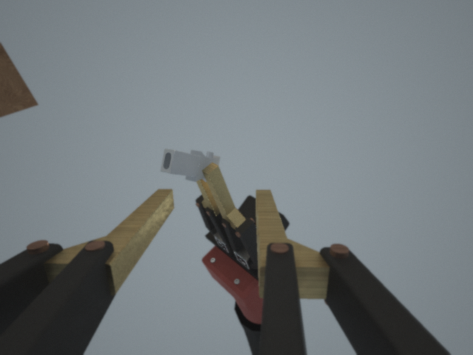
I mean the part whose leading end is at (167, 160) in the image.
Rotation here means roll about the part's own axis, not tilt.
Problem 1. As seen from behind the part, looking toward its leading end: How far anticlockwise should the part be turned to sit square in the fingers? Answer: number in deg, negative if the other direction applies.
13
